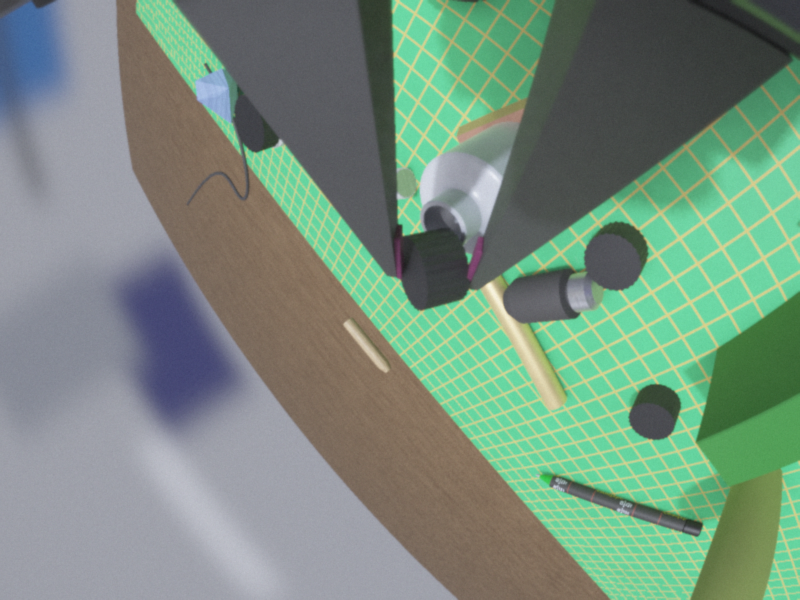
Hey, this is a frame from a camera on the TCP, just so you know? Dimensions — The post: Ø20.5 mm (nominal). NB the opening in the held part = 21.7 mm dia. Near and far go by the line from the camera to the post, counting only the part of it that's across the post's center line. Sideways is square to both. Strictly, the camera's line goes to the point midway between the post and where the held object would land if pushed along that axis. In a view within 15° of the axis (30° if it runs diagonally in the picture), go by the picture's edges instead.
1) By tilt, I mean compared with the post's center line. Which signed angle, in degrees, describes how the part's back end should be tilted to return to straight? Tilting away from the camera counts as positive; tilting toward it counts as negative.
-13°
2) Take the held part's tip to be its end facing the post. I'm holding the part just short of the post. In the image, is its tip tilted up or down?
Down
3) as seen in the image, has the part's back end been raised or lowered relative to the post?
it's been raised.
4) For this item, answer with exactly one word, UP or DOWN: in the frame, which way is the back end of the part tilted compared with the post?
UP
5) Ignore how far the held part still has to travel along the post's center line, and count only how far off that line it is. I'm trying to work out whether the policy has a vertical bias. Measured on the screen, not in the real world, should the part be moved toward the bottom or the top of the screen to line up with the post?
Top
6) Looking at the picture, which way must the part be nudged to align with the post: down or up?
Up
